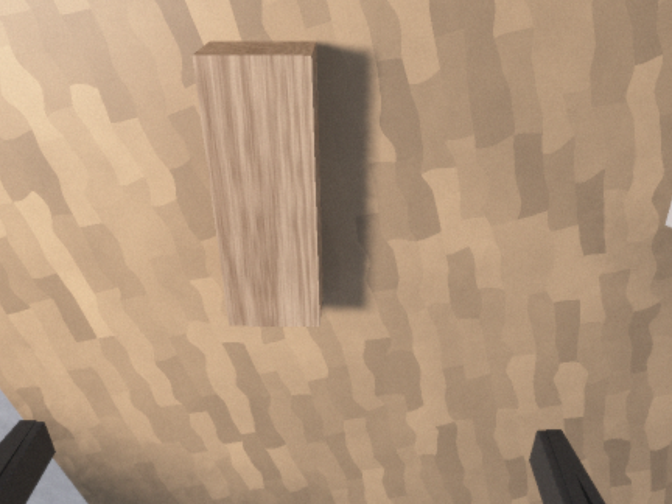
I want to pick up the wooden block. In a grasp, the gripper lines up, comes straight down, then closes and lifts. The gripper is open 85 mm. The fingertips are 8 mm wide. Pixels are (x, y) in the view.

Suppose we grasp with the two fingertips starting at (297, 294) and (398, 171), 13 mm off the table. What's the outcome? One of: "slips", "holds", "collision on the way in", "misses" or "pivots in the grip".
collision on the way in
